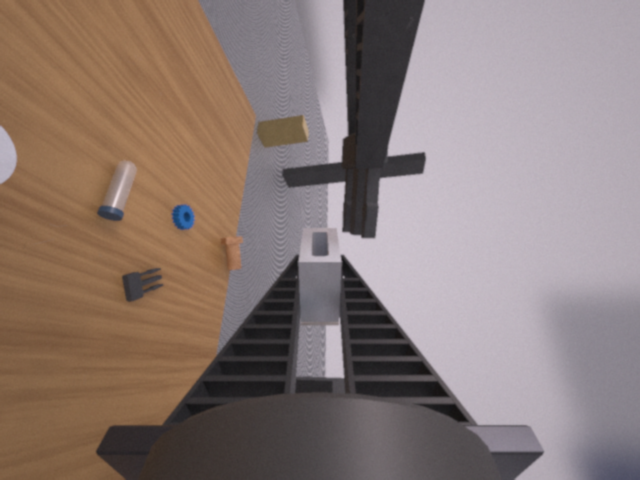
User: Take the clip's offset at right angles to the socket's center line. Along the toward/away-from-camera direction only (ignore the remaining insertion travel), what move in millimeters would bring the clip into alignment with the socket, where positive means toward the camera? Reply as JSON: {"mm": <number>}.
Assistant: {"mm": 2.7}
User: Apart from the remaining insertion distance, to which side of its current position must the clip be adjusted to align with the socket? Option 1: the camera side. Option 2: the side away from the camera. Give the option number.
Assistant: 1
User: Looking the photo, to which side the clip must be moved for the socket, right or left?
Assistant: Left
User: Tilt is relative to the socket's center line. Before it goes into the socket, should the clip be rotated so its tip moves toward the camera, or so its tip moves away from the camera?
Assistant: It should be rotated so its tip moves away from the camera.
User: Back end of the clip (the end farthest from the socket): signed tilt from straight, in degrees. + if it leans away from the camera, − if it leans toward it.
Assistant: 17.0°
